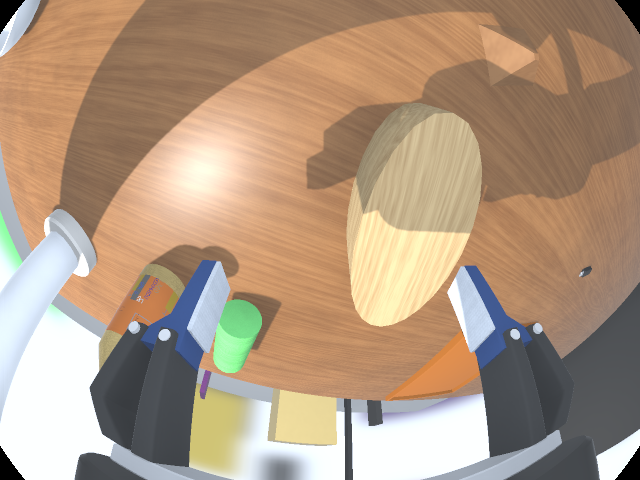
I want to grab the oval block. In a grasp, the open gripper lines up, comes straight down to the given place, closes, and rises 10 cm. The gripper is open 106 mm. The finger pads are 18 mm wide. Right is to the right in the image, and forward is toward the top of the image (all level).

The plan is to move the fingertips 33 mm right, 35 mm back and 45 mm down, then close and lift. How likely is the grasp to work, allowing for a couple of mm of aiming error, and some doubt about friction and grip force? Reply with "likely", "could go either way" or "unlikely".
likely

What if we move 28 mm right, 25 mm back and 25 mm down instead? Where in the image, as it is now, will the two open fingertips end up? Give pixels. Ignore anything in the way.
(296, 276) and (462, 276)

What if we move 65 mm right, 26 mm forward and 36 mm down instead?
(367, 187) and (522, 204)

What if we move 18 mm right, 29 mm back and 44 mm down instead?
(283, 258) and (437, 261)

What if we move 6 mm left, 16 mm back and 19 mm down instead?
(234, 270) and (422, 274)

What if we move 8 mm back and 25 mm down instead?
(243, 253) and (433, 257)

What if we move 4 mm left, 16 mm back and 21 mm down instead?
(238, 269) and (424, 273)

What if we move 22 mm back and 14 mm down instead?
(244, 286) and (431, 289)

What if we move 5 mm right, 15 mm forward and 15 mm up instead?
(216, 277) and (488, 279)
